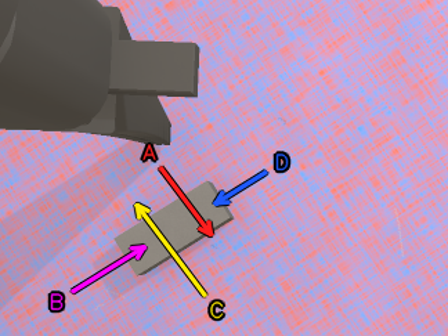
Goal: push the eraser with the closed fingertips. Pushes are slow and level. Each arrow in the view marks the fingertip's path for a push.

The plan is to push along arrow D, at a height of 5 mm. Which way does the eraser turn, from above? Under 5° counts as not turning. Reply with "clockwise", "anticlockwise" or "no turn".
no turn

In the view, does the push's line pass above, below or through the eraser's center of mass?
Through it

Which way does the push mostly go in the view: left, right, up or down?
left

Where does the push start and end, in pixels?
From (265, 172) to (216, 203)
